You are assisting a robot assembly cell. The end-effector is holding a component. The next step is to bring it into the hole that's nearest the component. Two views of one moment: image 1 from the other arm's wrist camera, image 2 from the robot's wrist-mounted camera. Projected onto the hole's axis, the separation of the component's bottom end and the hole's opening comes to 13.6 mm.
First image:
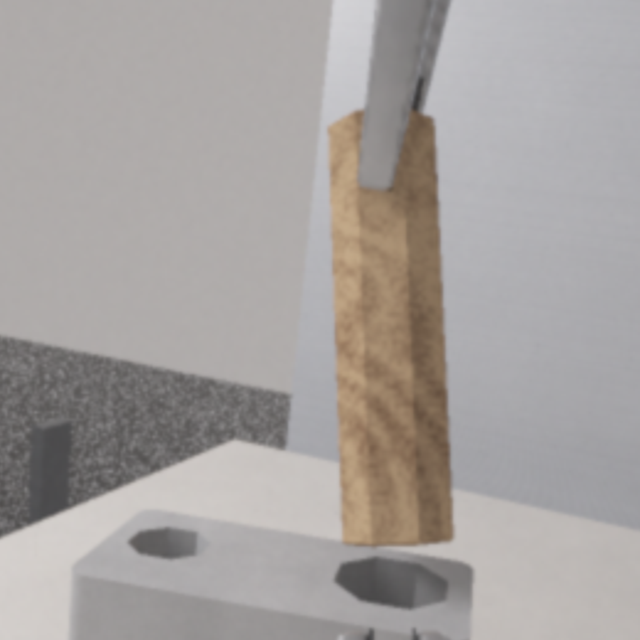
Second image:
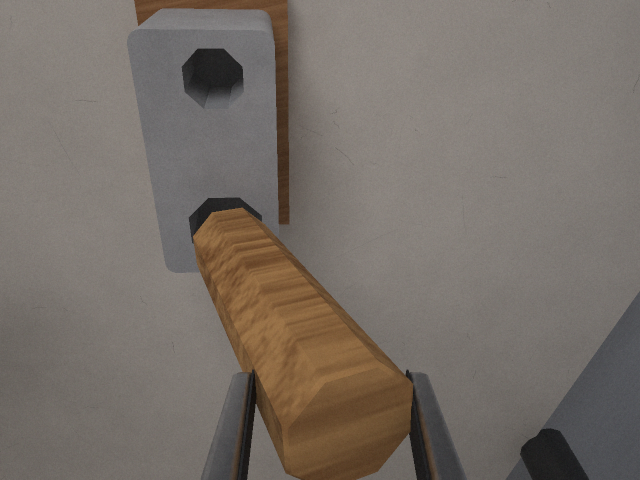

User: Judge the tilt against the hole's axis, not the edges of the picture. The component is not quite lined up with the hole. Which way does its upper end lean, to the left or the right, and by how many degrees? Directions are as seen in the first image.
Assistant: To the left, 10°
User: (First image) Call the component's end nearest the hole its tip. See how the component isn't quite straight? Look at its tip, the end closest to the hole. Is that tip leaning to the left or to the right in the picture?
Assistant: Right
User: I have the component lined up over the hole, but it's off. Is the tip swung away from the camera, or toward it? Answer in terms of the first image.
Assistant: Toward the camera.
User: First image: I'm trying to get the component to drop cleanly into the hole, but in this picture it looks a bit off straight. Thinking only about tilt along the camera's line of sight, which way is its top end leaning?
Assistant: Away from the camera
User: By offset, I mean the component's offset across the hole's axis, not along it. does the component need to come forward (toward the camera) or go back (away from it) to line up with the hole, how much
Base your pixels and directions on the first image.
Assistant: forward, 2.9 mm
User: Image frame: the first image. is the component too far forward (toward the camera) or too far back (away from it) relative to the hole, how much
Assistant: too far back, 2.9 mm
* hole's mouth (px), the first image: (391, 581)
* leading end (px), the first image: (399, 541)
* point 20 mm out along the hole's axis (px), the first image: (399, 527)
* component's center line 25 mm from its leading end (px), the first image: (396, 469)
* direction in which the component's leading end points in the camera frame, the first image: [0.04, 1.00, -0.08]
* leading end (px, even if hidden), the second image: (230, 243)
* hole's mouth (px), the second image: (226, 229)
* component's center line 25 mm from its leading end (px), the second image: (242, 260)
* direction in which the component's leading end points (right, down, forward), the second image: [-0.38, -0.33, 0.87]
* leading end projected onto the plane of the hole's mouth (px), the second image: (232, 230)
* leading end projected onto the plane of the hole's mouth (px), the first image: (394, 578)
